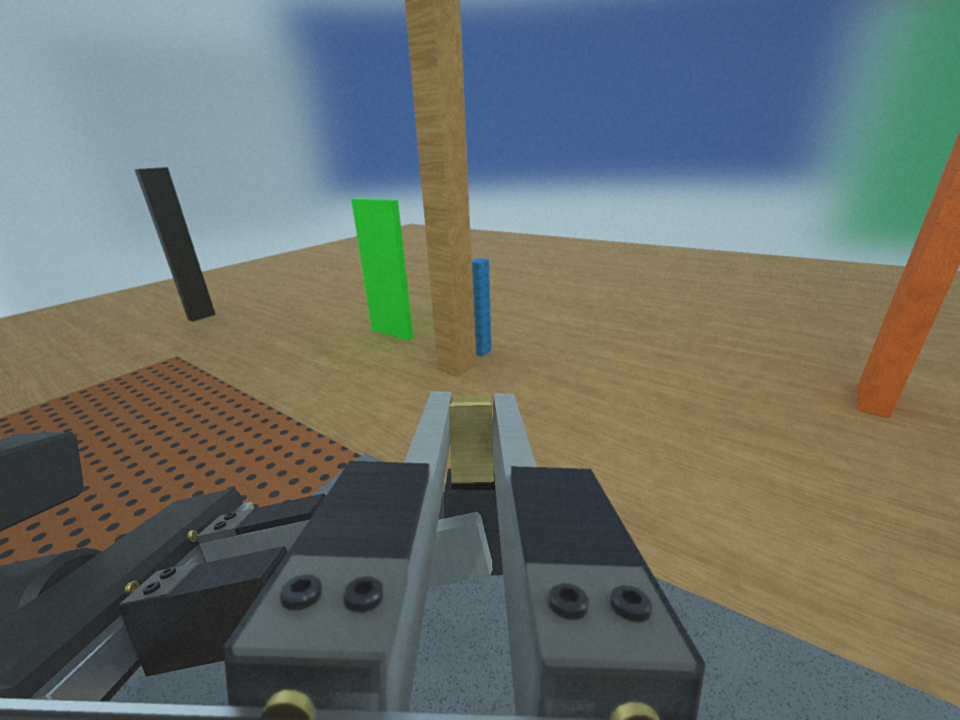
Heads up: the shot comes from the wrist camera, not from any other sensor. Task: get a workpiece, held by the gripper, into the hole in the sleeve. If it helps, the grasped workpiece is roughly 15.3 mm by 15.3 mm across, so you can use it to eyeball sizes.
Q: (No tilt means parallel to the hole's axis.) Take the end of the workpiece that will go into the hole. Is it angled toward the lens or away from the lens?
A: Toward the lens
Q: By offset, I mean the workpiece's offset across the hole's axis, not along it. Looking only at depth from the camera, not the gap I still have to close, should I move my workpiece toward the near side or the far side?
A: Toward the far side.
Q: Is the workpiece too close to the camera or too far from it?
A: Too close
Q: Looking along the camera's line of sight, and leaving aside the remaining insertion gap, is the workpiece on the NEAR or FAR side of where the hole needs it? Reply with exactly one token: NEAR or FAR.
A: NEAR
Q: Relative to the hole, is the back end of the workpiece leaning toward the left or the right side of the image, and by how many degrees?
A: Toward the left side, 2 degrees
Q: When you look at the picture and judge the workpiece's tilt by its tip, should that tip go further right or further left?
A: The tip should go further left.
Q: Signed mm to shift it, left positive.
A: -0.7 mm
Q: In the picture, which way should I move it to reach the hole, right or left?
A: right
